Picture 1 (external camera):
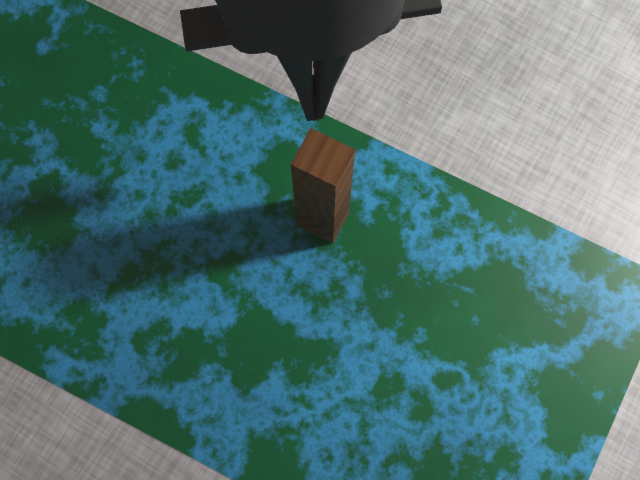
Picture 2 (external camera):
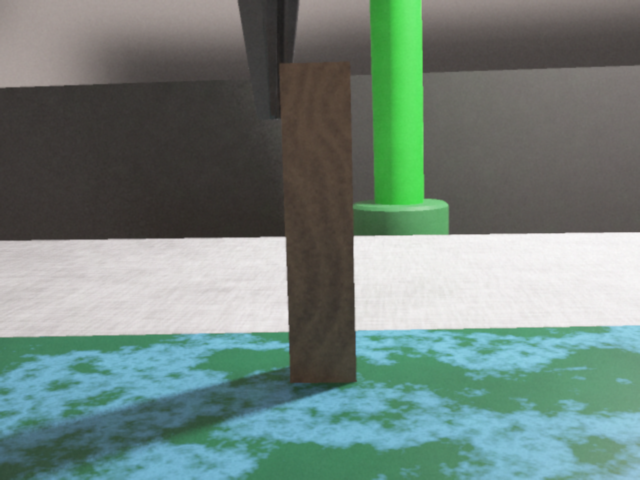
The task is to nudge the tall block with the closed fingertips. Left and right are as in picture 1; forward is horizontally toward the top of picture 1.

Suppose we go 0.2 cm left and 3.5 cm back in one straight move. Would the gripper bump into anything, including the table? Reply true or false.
true
